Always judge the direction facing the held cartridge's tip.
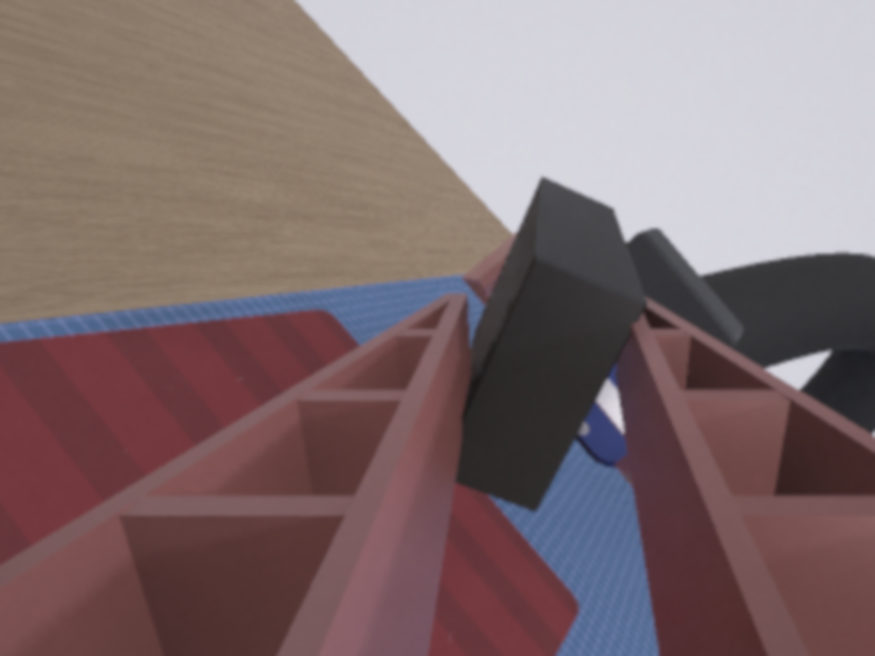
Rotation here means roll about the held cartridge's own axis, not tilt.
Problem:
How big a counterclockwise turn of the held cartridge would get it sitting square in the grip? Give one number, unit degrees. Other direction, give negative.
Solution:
-23.7
